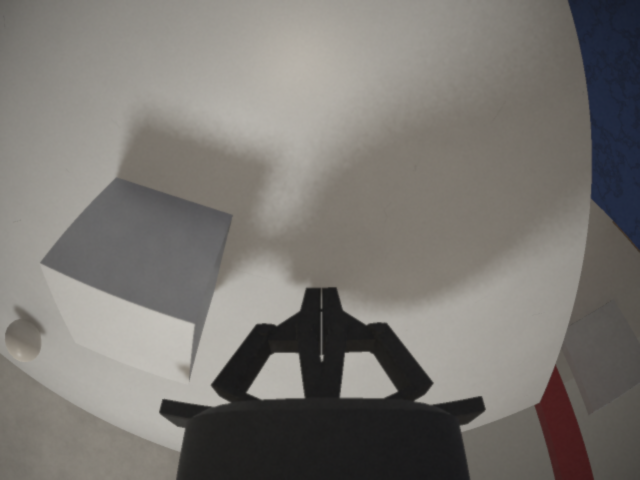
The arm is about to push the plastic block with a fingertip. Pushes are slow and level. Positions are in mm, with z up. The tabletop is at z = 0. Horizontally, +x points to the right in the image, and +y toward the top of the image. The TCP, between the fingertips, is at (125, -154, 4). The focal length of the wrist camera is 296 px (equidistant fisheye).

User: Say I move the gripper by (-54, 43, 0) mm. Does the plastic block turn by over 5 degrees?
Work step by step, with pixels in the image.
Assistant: The push goes from (321, 294) to (171, 212).
In the image, it goes mostly left.
The center of mass is at (144, 282). Projected to the push's height, it's at (163, 247).
The push's line passes above the center of mass.
Pushing left, above the center of mass, turns it counterclockwise.
Answer: Yes.
